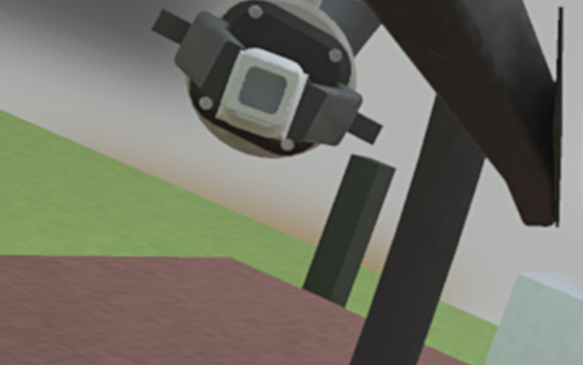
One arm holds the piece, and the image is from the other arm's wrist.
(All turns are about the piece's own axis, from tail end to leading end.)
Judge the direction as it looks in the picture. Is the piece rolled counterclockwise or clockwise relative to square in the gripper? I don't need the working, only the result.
Counterclockwise

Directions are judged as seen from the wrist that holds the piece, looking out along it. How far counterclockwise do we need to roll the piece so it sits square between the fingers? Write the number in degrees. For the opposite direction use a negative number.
8.0

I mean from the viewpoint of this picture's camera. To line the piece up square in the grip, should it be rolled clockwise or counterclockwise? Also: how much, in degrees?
Clockwise, 8.0°
